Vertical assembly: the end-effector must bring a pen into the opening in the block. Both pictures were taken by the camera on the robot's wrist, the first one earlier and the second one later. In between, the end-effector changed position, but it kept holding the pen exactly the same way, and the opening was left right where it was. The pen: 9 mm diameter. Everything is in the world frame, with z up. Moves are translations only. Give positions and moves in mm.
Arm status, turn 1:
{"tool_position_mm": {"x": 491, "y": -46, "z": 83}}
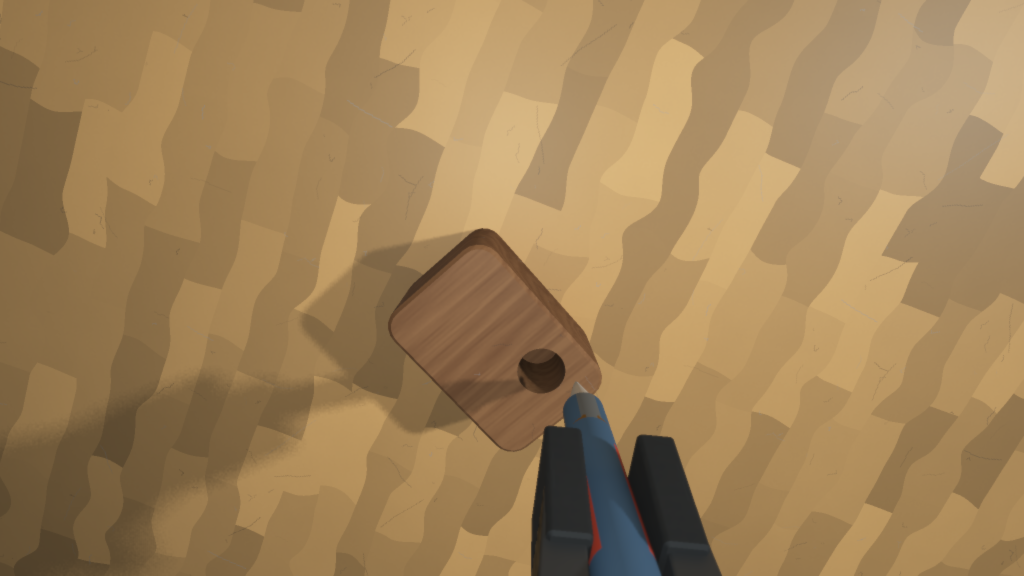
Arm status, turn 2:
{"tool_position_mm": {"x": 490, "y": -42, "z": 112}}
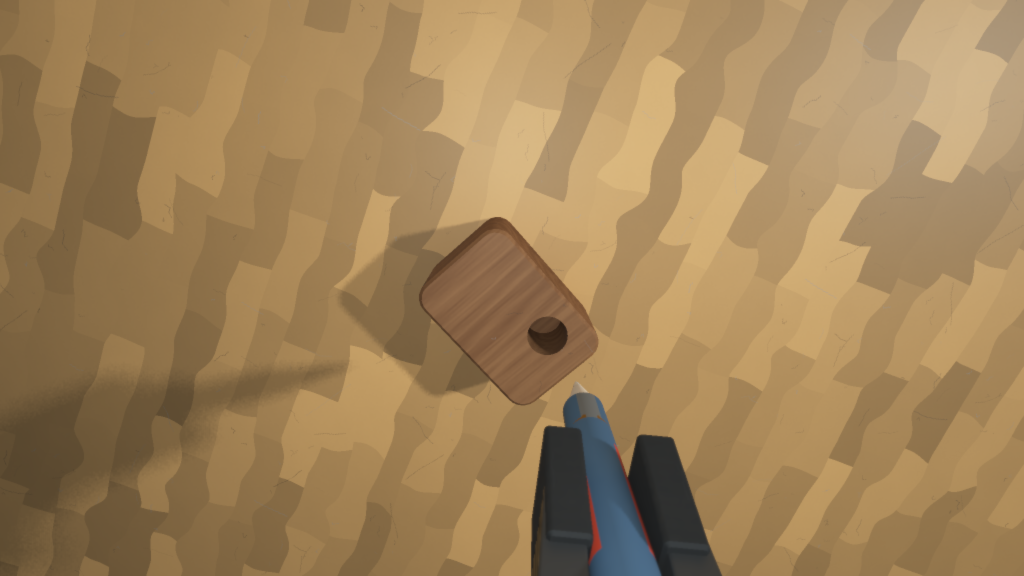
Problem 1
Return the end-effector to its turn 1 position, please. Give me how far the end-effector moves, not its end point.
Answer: {"x": 1, "y": -4, "z": -29}
